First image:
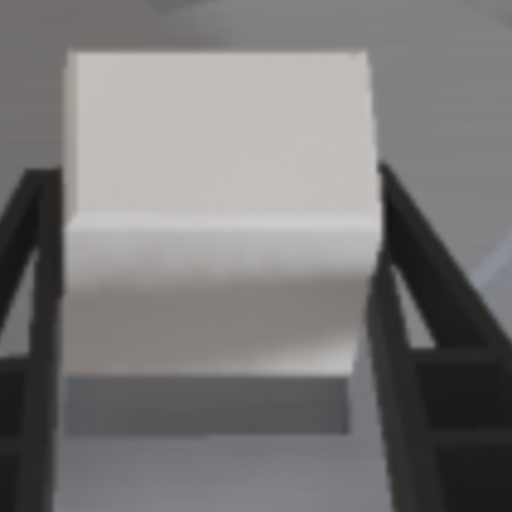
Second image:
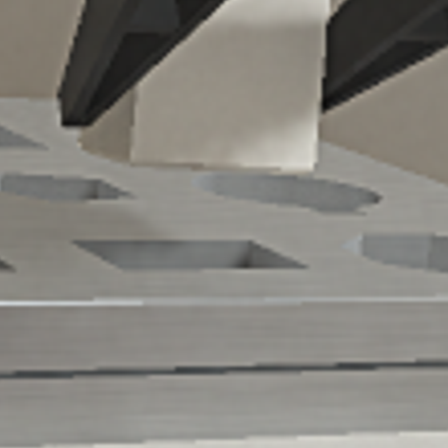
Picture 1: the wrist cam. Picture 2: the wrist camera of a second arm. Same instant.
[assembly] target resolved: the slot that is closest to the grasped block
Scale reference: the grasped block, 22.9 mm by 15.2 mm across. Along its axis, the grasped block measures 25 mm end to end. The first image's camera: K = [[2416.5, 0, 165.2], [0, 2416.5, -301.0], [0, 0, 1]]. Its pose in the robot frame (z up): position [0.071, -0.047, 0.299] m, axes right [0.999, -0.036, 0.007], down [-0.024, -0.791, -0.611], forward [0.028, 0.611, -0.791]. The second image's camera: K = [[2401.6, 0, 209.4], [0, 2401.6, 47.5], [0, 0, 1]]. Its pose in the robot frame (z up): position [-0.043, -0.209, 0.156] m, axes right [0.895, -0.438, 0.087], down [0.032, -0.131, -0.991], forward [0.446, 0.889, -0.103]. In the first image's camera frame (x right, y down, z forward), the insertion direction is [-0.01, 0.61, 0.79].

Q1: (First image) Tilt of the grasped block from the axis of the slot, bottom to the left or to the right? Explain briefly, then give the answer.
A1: Bottom at x=203, y=290
20 mm back along its center line: x=217, y=166
If it were straight, that would be at x=209, y=179
The difference has a component of 7.9 px to the right
At about 13.32 px/mm, that's 7.9 / 13.32 = 0.6 mm
Its tail end leans asin(0.6 / 20) = 2° that way, so its bottom points to the left
Answer: left
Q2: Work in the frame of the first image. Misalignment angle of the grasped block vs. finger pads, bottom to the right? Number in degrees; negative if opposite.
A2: -2
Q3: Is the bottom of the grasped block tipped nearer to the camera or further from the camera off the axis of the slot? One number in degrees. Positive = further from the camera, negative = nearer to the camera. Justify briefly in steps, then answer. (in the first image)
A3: If it were straight, the grasped block would be seen about 24° from end-on
It's seen about 27° from end-on
Its tail end leans 27 - 24 = 3° further from the camera, so its bottom points nearer to the camera
Answer: -3
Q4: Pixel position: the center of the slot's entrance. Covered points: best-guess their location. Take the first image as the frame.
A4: x=205, y=343
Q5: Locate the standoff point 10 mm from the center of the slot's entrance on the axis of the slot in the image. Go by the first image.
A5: x=207, y=294
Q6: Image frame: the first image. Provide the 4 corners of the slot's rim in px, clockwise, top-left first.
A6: x=66, y=257, x=339, y=253, x=351, y=433, x=64, y=438
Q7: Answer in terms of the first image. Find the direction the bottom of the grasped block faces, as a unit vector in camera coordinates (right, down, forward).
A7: [-0.04, 0.65, 0.76]
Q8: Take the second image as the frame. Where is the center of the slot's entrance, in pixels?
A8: x=189, y=254
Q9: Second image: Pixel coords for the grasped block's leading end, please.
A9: x=194, y=164
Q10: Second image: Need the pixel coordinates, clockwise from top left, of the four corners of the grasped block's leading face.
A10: x=86, y=152, x=250, y=161, x=303, y=175, x=133, y=167
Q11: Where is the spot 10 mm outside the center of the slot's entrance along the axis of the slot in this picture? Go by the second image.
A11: x=197, y=169
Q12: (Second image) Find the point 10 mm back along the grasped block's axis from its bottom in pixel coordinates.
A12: x=202, y=77
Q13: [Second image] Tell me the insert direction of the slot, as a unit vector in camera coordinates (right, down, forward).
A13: [-0.09, 0.99, 0.10]
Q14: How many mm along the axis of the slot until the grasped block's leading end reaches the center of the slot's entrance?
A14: 10.6 mm
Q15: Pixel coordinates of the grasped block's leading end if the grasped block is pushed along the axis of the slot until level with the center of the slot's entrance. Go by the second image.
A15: x=186, y=254
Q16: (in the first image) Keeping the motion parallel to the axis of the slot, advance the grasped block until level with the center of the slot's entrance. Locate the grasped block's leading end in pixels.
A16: x=201, y=342
